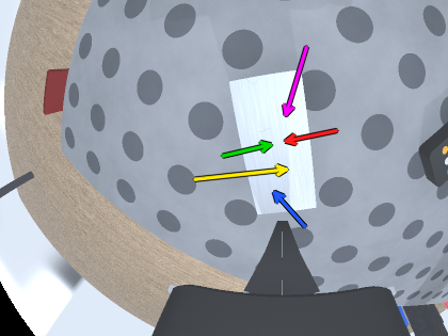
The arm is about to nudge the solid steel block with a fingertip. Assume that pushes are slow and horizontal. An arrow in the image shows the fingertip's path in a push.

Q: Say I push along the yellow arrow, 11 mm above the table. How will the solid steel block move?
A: It slides, and turns counterclockwise by about 30° (seen from above).
